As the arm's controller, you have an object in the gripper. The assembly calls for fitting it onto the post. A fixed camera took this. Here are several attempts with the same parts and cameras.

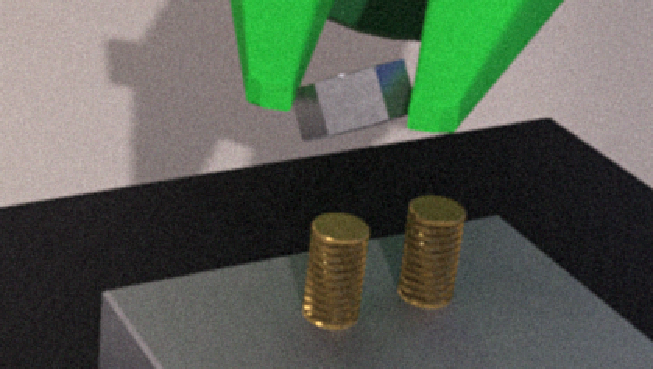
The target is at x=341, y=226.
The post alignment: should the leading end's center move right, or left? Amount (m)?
Left, 0.0010 m
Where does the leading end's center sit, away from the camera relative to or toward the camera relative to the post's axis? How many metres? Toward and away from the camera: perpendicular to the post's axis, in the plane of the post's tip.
Toward, 0.0082 m
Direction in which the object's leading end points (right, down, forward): [0.27, 0.96, -0.03]

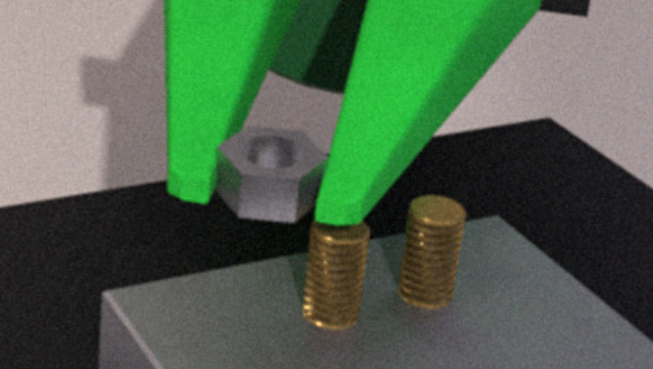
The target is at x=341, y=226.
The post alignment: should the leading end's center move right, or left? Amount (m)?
Right, 0.0101 m
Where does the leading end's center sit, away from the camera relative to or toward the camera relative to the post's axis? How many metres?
Away, 0.0009 m
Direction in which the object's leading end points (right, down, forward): [-0.05, 0.89, 0.45]

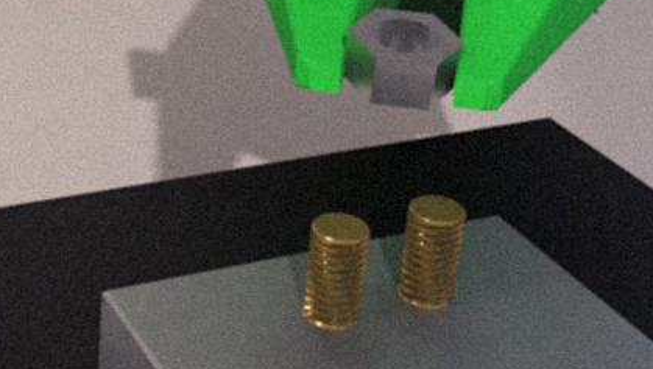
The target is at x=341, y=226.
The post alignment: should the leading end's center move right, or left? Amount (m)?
Left, 0.0049 m
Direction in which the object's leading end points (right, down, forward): [-0.07, 0.85, 0.52]

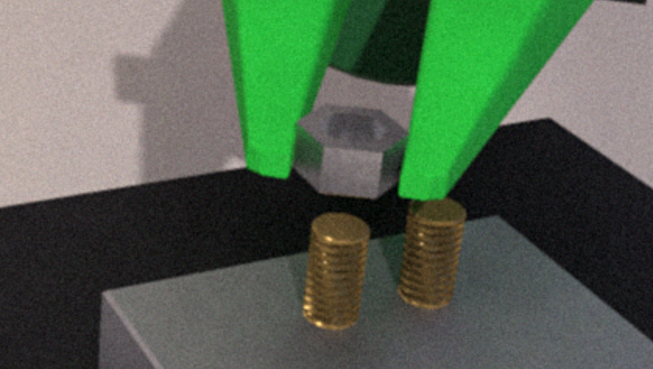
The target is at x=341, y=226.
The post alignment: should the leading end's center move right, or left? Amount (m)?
0.0000 m
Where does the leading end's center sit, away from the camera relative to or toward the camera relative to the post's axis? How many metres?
0.0000 m
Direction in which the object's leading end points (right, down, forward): [-0.06, 0.91, 0.40]
